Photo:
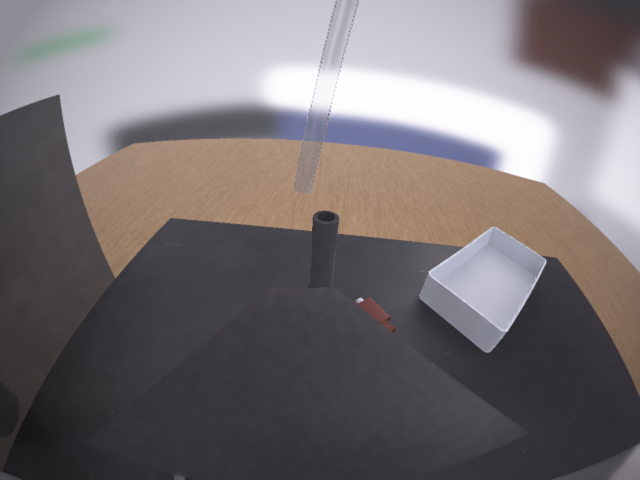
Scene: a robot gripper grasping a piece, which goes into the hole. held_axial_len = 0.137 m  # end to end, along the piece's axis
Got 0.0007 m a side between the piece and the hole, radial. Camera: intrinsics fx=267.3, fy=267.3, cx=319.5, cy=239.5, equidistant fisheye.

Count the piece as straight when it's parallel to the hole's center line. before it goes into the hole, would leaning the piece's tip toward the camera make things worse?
no

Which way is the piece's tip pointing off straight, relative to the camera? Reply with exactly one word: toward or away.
away

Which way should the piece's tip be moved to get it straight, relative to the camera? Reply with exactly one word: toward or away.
toward

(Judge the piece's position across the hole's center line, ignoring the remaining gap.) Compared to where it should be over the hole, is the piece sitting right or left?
left

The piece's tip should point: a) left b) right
b

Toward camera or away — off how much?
10.3 mm toward the camera.

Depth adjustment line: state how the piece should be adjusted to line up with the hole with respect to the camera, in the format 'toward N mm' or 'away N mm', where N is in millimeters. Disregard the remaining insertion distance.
away 10.3 mm
